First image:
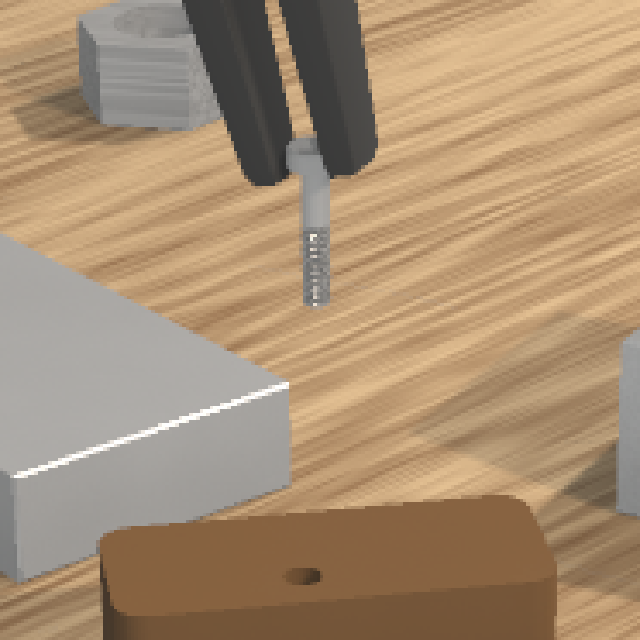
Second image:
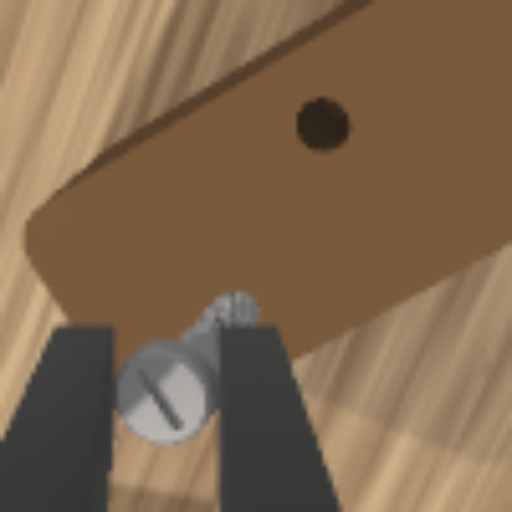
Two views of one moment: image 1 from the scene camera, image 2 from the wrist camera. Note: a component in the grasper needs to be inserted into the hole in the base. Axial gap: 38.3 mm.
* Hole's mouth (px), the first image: [302, 576]
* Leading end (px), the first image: [316, 302]
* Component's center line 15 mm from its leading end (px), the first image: [315, 198]
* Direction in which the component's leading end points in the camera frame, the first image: [0.02, 0.83, 0.55]
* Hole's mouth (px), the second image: [323, 125]
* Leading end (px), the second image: [236, 312]
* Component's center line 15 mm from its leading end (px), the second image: [188, 367]
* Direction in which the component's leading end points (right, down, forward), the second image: [0.24, -0.33, 0.91]
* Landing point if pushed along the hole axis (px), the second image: [322, 190]
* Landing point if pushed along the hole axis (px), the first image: [322, 555]

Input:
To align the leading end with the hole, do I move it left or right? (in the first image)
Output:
Left

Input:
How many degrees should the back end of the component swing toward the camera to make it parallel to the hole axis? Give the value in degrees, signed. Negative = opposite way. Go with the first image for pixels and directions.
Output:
-2

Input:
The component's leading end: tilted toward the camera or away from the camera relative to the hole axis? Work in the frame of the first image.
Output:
Away

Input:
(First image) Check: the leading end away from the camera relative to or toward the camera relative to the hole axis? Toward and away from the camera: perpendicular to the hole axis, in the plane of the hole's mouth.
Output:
Away

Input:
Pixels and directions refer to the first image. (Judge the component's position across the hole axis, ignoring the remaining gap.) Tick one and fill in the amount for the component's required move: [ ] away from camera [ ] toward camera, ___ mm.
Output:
Toward camera, 6.1 mm

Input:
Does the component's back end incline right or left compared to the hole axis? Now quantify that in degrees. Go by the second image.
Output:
Left, 1°

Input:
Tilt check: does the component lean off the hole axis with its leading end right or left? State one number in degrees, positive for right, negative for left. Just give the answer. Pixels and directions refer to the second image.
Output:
1
